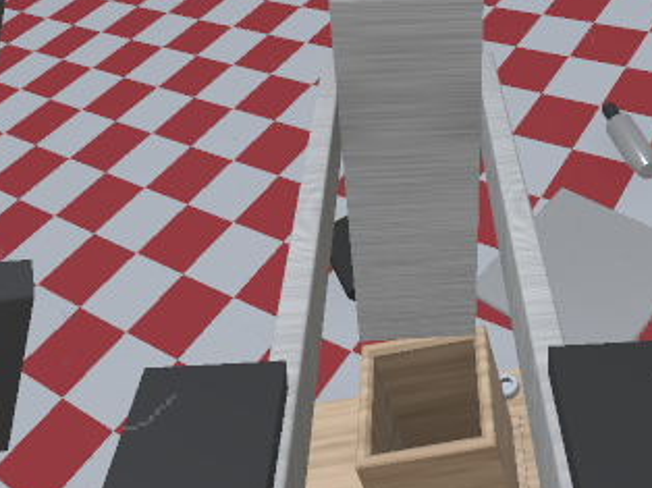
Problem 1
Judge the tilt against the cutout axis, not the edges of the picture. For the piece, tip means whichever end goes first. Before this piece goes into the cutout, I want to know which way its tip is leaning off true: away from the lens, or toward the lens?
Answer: Away from the lens
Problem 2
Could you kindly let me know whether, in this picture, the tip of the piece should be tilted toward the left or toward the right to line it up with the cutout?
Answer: The tip should be tilted toward the right.
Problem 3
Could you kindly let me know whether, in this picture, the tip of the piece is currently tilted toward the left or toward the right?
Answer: The tip is tilted toward the left.
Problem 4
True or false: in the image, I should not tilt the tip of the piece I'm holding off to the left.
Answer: True
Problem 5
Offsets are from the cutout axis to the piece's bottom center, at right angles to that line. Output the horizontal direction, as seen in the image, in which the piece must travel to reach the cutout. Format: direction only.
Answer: left
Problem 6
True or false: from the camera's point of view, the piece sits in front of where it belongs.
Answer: False
